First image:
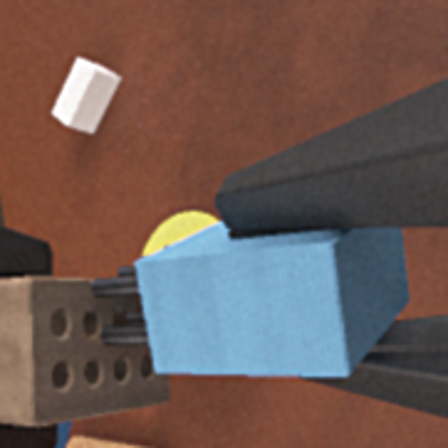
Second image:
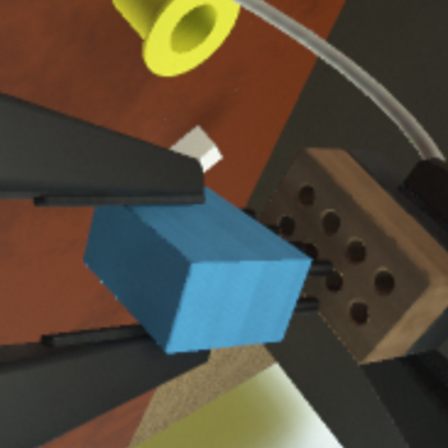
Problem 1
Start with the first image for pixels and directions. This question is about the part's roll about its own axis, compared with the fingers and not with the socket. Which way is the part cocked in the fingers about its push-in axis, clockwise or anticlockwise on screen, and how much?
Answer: clockwise, 28°

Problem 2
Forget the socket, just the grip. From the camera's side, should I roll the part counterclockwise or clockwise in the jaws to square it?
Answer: counterclockwise

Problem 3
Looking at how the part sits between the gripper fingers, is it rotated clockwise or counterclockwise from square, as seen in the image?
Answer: Clockwise

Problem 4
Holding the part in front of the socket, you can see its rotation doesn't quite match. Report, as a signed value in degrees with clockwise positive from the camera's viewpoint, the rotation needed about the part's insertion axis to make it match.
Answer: +16 degrees

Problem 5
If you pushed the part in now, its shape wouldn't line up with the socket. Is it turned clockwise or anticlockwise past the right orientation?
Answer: It's turned anticlockwise past it.

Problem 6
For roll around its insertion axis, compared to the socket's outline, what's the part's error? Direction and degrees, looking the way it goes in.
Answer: Counterclockwise 16°

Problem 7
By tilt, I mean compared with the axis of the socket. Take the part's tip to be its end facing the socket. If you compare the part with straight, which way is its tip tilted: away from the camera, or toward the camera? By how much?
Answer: Toward the camera, 2 degrees

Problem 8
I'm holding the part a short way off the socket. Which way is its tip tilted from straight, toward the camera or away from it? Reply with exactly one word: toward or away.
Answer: toward

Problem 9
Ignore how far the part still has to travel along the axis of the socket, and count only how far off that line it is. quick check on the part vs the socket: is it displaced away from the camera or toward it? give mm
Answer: away from the camera, 8 mm

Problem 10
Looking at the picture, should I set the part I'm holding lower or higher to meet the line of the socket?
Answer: lower
